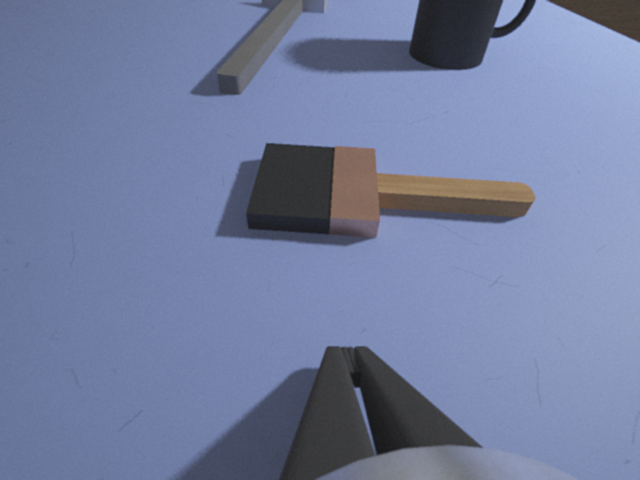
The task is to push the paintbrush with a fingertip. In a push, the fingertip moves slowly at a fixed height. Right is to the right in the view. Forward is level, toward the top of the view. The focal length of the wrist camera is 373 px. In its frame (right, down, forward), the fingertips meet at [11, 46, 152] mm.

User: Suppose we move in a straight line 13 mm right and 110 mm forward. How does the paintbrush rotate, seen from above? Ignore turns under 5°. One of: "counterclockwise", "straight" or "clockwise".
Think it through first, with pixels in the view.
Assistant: The push goes from [347, 353] to [360, 183].
In the view, it goes mostly up.
The center of mass is at [359, 188].
The push's line passes through the center of mass.
Pushing up, through the center of mass, slides it with almost no turn.
Answer: straight
